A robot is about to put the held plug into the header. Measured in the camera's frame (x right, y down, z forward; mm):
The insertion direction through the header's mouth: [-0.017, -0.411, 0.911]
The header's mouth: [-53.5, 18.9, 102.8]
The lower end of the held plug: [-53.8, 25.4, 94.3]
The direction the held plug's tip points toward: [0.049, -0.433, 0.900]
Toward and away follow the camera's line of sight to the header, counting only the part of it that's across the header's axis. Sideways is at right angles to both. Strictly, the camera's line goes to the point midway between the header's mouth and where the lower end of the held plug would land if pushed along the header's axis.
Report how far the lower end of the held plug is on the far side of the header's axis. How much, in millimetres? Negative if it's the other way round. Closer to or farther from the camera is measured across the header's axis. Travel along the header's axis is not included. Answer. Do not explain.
2
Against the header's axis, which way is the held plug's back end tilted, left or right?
Left
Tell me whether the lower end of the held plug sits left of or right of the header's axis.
Right
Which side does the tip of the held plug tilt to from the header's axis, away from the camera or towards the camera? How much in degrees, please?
Towards, 3.5°
